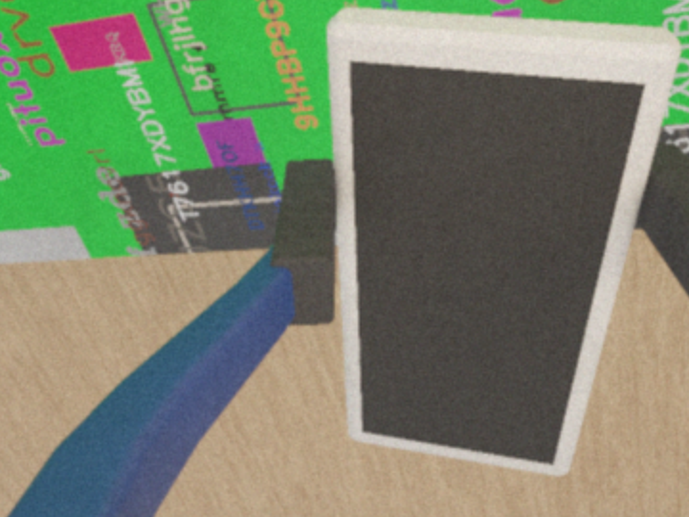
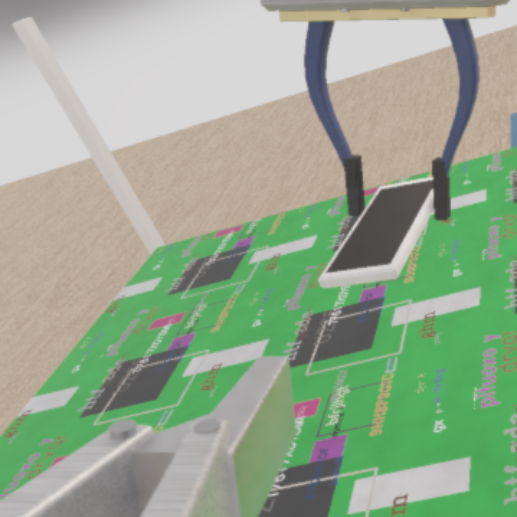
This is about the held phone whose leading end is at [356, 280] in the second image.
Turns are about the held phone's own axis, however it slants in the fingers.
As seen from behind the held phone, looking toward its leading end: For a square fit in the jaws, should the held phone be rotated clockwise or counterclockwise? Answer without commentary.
counterclockwise
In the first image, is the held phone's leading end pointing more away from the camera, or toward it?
away
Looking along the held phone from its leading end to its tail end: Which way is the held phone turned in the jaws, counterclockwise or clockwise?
counterclockwise
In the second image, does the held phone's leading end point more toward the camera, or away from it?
toward
